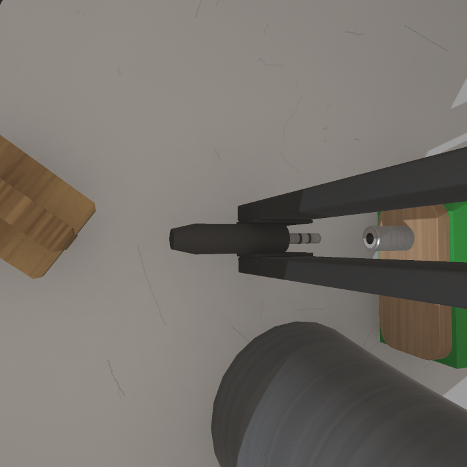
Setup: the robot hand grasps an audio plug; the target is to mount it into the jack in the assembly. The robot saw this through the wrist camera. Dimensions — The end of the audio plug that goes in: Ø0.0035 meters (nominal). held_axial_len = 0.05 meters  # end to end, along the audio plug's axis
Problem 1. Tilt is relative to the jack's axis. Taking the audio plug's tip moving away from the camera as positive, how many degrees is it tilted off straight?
3°

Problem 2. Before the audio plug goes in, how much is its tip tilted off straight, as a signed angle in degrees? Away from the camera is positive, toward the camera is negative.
+3°

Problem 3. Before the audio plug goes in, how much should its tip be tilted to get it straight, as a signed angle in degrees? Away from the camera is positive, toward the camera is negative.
-3°

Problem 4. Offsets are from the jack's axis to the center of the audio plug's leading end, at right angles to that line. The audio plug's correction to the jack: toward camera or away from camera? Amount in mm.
Toward camera, 5.0 mm.

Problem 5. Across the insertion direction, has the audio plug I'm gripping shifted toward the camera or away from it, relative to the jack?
It has shifted away from the camera.
